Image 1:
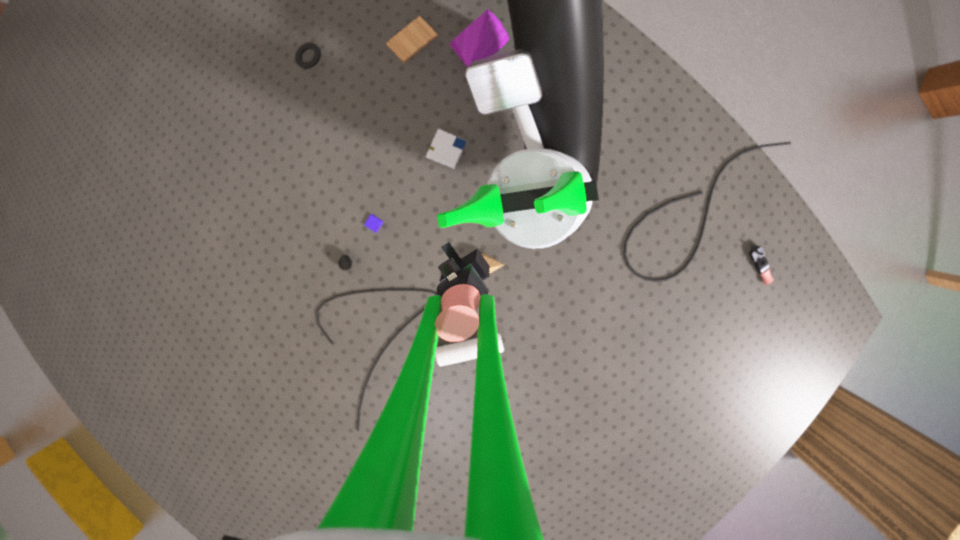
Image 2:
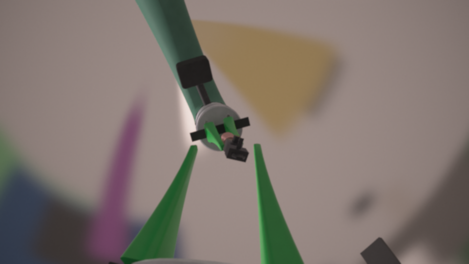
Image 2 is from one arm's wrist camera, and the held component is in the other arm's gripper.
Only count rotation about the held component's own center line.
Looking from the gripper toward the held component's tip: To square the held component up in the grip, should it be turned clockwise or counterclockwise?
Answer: Clockwise
